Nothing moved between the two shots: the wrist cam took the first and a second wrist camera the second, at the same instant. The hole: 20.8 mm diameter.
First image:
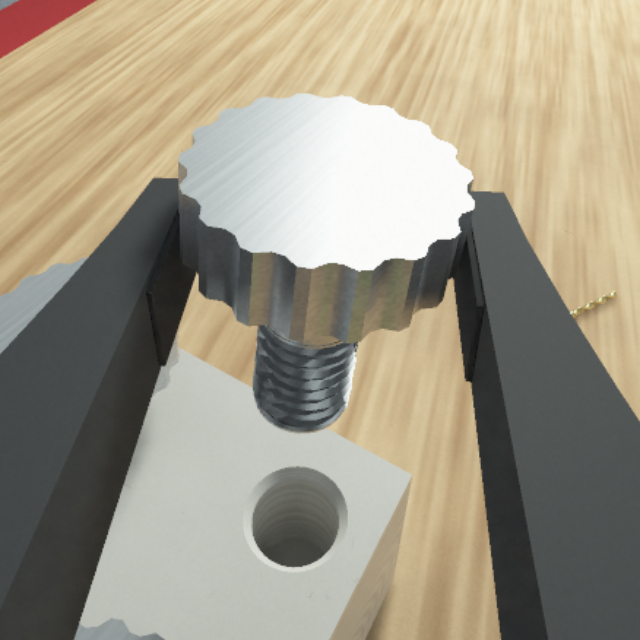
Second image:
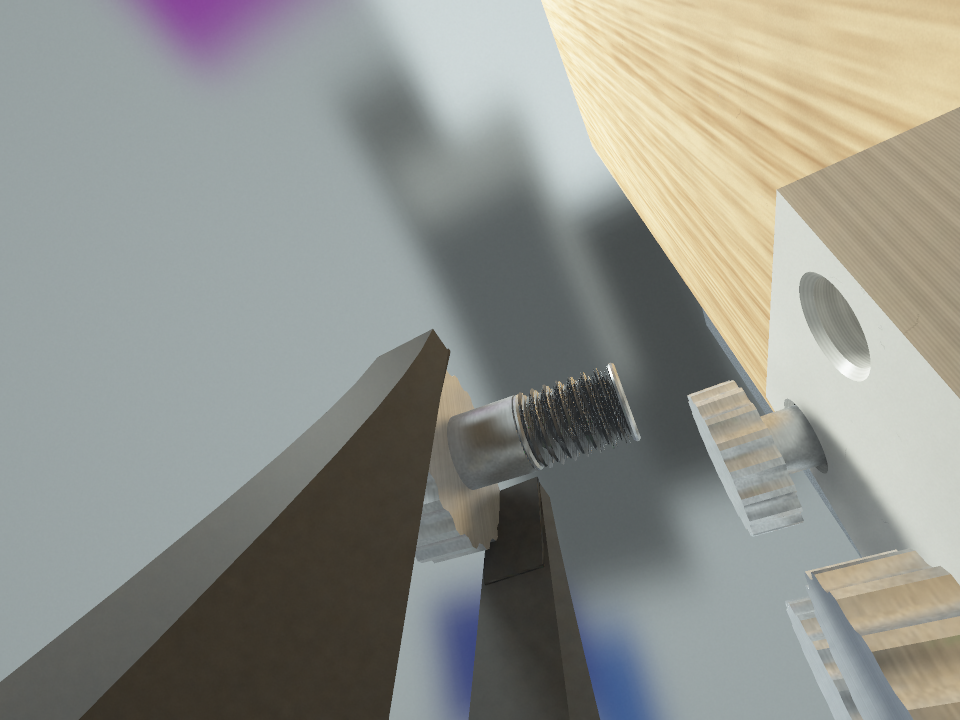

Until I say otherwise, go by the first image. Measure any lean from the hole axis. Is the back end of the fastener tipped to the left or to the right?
right
